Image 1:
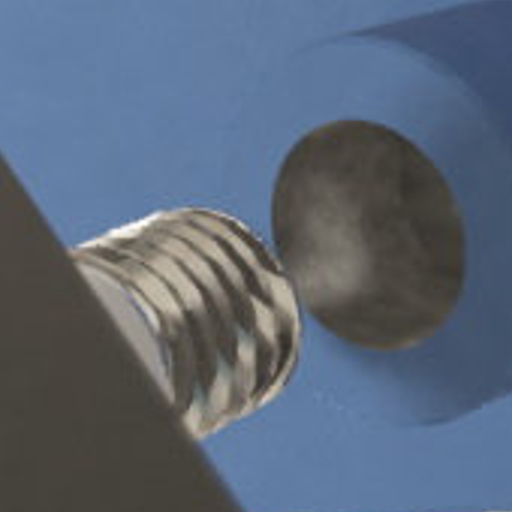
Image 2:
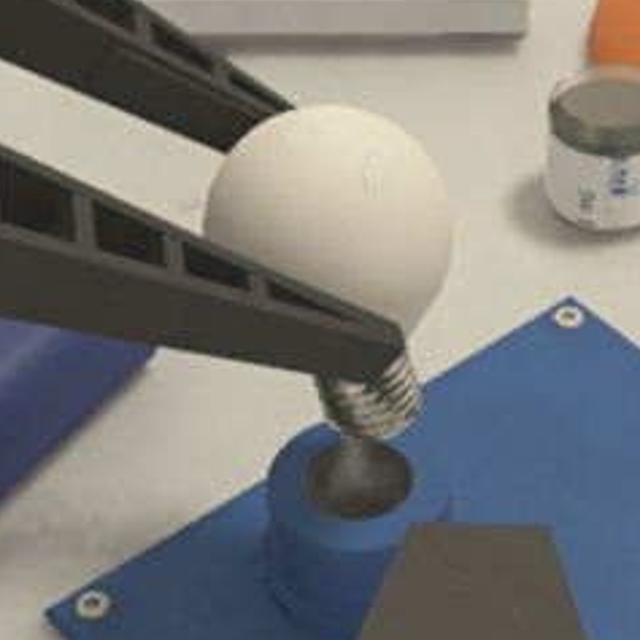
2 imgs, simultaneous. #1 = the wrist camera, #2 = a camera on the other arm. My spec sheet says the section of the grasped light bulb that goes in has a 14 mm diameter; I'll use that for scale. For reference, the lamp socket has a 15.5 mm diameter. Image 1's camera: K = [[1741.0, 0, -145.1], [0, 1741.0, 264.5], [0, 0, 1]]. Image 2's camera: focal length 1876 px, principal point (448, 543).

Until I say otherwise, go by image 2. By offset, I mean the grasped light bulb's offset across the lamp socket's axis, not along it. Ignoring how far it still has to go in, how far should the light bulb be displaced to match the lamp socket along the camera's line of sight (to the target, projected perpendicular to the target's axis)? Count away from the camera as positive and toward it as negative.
-3.7 mm
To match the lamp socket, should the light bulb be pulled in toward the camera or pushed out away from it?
Pulled in
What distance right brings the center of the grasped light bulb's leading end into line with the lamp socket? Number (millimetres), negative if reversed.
-2.9
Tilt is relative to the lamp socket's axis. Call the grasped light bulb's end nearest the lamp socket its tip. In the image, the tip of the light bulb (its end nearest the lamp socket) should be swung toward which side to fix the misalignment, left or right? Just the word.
left
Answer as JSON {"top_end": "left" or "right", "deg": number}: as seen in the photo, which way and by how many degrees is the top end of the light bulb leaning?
{"top_end": "left", "deg": 6.6}
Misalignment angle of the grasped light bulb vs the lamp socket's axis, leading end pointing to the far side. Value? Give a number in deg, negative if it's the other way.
0.8
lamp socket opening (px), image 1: (363, 236)
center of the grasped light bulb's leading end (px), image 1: (215, 305)
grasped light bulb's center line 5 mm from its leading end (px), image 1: (167, 328)
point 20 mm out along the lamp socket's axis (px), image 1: (144, 313)
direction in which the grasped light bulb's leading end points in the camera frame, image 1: [0.73, -0.27, 0.63]
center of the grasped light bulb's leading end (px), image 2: (373, 408)
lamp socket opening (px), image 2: (358, 479)
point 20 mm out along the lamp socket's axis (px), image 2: (348, 377)
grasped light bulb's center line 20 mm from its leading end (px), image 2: (346, 303)
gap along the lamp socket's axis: 10.0 mm
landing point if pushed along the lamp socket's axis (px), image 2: (377, 458)
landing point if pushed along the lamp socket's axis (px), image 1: (318, 268)
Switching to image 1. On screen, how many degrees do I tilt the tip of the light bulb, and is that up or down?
3.6°, down
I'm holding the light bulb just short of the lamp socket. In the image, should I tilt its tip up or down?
Down
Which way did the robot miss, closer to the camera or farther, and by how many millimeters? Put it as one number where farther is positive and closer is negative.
+4.6 mm
